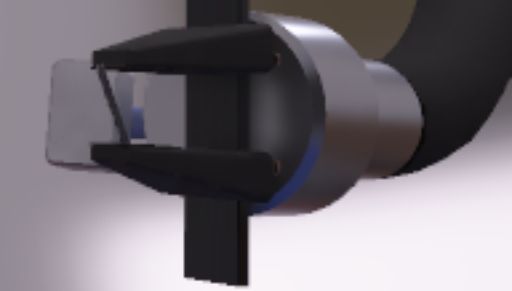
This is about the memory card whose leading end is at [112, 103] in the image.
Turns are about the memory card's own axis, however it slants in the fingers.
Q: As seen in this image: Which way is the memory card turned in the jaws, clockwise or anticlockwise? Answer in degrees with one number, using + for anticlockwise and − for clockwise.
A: +19.0
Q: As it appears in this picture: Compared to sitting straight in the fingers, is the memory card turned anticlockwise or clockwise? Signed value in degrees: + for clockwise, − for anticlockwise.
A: -19.0
